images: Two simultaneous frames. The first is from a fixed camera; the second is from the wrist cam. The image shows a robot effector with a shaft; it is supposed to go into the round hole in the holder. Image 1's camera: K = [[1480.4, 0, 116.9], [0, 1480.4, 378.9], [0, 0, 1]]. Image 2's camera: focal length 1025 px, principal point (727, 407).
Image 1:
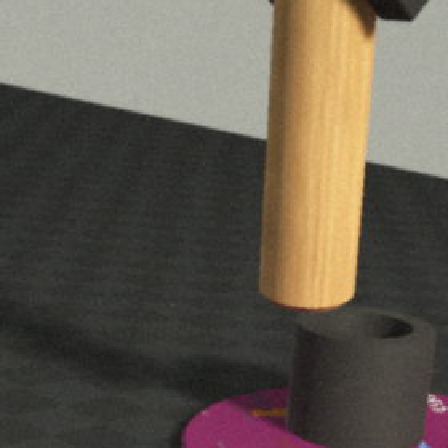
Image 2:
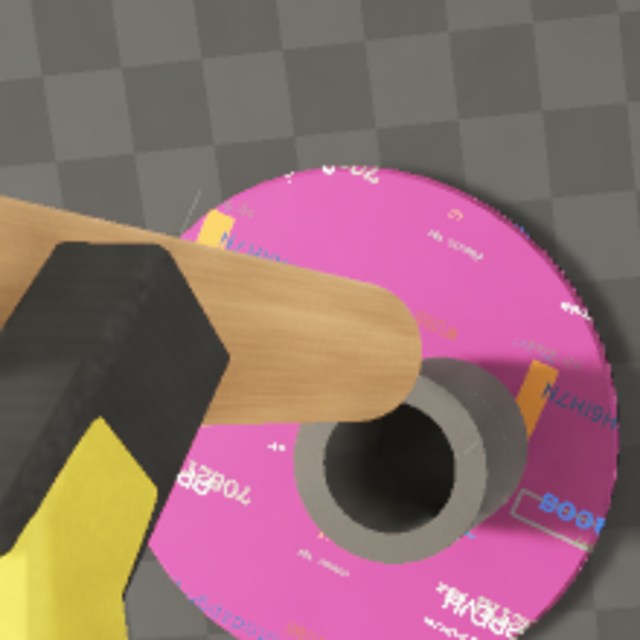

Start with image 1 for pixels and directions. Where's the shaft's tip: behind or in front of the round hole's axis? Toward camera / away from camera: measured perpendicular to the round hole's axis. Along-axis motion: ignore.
In front
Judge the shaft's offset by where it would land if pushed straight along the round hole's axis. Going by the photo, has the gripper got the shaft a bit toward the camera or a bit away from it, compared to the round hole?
A bit toward the camera, 13.8 mm.
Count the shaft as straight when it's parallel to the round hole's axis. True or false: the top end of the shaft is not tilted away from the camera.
True
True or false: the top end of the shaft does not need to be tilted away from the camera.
False
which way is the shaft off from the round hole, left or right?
left
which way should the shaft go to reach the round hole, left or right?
right
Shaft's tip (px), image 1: (305, 297)
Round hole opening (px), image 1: (365, 324)
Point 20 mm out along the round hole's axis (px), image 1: (374, 242)
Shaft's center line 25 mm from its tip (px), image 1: (312, 193)
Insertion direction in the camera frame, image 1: [-0.06, 0.95, 0.30]
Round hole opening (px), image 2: (389, 467)
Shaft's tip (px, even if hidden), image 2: (363, 352)
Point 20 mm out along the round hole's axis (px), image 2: (336, 491)
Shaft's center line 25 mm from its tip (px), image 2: (268, 342)
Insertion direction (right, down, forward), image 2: [0.07, -0.12, 0.99]
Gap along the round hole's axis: 8.7 mm
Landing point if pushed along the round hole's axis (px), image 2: (385, 348)
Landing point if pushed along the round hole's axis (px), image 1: (302, 333)
